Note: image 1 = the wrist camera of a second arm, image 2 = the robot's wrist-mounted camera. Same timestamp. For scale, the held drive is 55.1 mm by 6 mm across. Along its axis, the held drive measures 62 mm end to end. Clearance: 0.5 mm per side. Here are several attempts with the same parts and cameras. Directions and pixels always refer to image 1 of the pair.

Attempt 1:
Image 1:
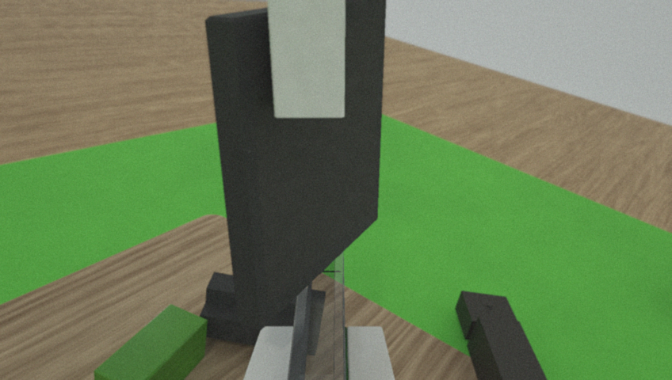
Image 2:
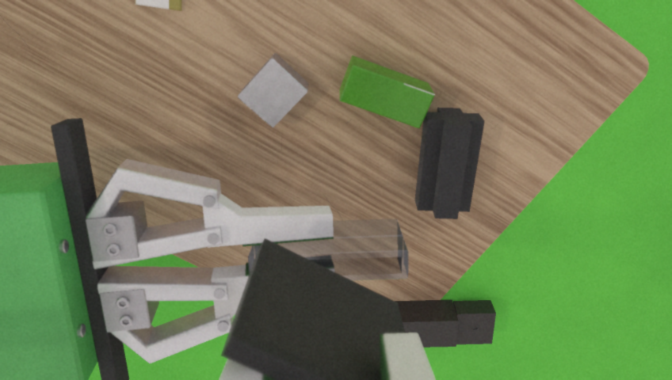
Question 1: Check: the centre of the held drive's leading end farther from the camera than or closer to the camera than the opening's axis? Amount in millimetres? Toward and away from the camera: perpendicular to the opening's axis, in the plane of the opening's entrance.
farther, 0.2 mm

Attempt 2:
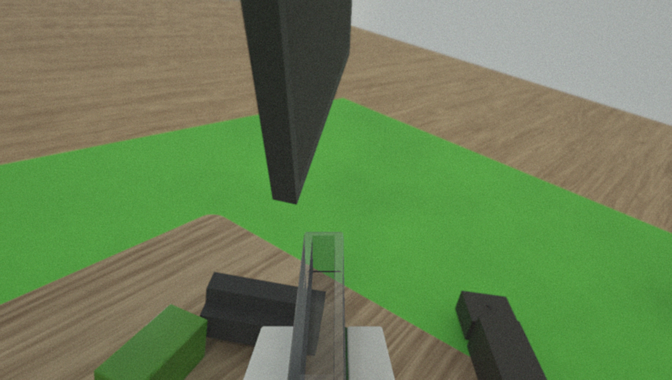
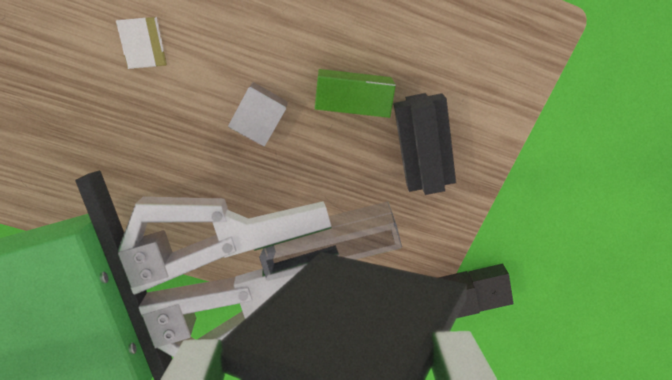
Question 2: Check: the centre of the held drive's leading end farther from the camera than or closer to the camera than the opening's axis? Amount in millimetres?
farther, 22.9 mm

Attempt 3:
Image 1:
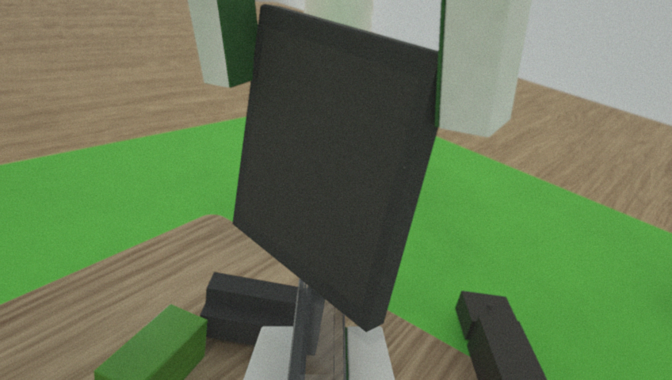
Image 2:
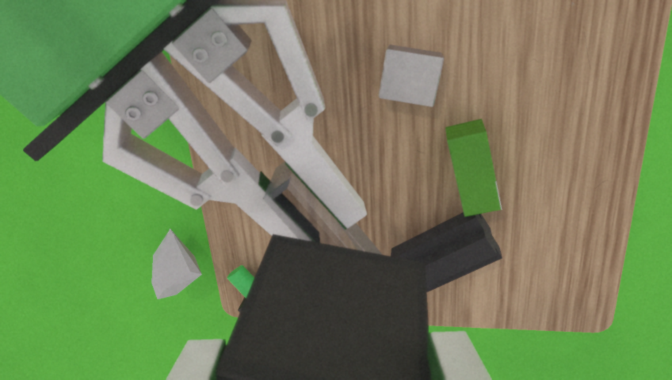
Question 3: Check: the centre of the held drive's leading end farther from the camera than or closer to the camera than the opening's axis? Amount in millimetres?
farther, 3.8 mm
